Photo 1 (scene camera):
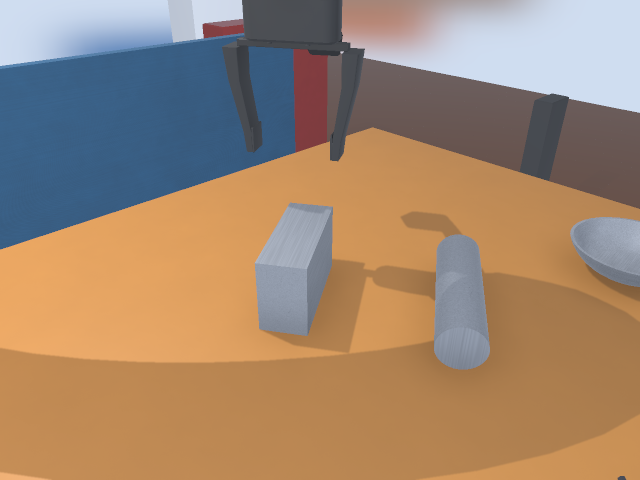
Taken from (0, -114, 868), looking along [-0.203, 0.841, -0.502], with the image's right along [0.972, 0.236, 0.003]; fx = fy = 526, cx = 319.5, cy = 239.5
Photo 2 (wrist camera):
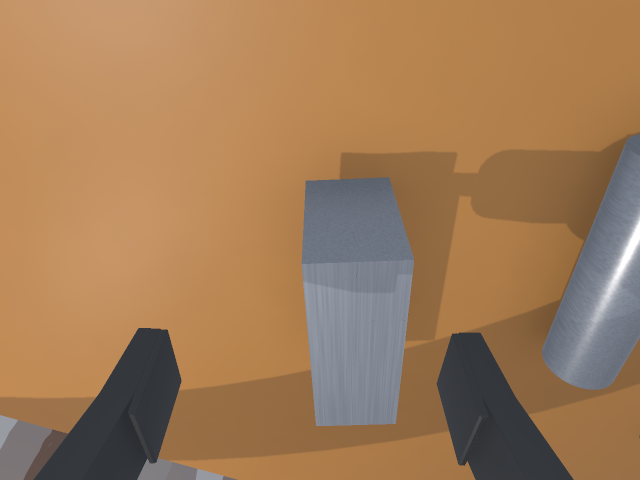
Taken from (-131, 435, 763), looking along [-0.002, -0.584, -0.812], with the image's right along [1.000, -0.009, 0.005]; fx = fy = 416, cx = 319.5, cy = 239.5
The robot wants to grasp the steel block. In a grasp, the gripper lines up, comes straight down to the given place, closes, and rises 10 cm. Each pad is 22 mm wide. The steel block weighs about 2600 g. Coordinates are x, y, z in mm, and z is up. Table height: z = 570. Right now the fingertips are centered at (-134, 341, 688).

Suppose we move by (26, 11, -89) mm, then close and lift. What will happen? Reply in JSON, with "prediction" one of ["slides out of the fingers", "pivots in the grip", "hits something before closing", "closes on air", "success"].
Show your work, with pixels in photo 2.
Open fingertips: (287, 172) and (457, 176)
Their height above the table: 30 mm
Way in: clear.
Between the pads: nothing. They close 5 mm to the side of it.
Answer: {"prediction": "closes on air"}

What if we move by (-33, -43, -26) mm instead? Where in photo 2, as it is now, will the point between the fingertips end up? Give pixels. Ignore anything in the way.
(227, 375)

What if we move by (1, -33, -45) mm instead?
(317, 319)

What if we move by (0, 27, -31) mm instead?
(309, 212)

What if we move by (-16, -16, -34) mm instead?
(267, 310)

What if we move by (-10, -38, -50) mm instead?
(289, 319)

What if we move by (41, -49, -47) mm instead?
(409, 342)

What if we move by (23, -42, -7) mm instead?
(378, 417)

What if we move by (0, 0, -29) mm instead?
(311, 286)
